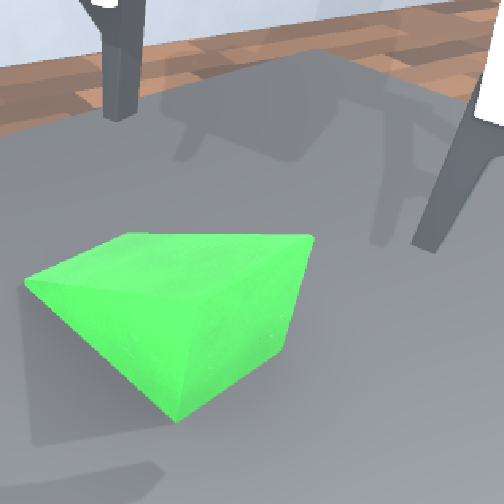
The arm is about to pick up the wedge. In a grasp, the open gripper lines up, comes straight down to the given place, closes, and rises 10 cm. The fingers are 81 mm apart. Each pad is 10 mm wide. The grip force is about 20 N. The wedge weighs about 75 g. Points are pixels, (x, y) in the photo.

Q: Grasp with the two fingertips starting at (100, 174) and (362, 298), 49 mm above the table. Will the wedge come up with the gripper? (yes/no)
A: no
